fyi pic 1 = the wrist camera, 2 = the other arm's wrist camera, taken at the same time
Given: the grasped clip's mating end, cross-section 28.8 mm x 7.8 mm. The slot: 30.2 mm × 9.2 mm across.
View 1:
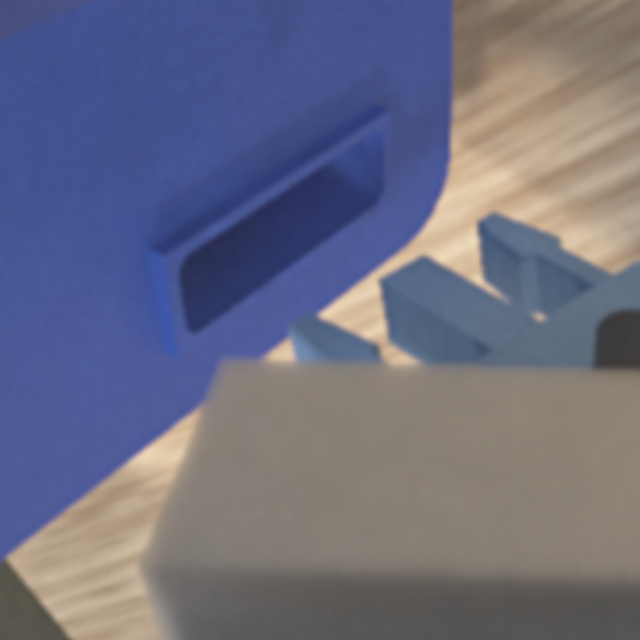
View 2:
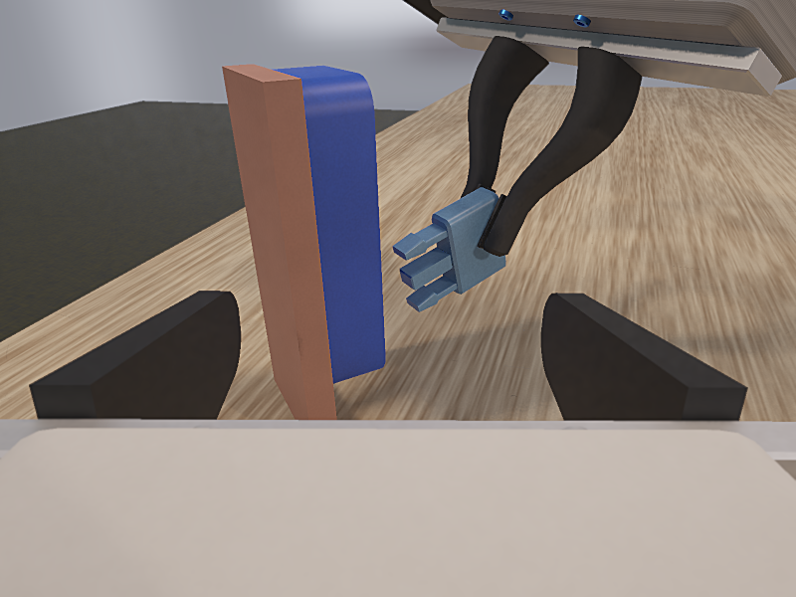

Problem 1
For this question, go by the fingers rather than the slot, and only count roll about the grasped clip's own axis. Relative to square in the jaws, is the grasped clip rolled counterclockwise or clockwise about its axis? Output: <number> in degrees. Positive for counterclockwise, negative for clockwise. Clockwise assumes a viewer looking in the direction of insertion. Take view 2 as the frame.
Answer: 1
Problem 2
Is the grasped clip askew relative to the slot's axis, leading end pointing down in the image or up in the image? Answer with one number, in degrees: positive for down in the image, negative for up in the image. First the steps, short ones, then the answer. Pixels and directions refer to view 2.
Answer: Leading end at (406, 280)
30 mm back along its center line: (471, 241)
If it were straight, that would be at (477, 261)
The difference has a component of 21.4 px up in the image
At about 2.72 px/mm, that's 21.4 / 2.72 = 7.9 mm
Its back end leans asin(7.9 / 30) = 15° that way, so its leading end points down in the image
So: 15
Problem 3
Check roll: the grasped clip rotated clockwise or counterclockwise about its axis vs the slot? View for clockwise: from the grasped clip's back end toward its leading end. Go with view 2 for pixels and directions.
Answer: counterclockwise
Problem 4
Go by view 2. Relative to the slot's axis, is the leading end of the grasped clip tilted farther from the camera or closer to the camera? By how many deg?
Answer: 2° farther
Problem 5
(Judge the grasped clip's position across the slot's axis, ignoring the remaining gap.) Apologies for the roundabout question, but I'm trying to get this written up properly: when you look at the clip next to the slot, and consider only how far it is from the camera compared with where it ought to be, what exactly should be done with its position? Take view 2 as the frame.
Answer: Move it farther from the camera
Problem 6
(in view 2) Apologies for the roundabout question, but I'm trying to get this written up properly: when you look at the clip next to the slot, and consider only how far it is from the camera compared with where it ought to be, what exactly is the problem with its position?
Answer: It's too close to the camera
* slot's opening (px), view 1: (291, 226)
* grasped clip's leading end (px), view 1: (403, 296)
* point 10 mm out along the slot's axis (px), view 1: (372, 261)
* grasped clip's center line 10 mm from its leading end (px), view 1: (470, 337)
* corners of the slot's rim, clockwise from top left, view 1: (176, 261), (383, 125), (385, 198), (187, 340)
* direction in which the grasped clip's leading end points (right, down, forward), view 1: [-0.74, -0.40, 0.54]
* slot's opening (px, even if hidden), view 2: (368, 281)
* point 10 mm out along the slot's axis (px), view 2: (394, 274)
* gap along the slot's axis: 12.7 mm
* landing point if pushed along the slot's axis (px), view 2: (373, 288)
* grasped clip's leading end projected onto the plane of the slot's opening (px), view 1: (301, 252)
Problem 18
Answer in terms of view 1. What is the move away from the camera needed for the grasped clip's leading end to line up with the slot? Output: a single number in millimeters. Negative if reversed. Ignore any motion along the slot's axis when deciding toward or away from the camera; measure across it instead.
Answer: -3.5
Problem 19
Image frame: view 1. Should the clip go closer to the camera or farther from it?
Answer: Closer
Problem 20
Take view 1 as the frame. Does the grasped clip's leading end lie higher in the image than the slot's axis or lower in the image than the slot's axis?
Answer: lower
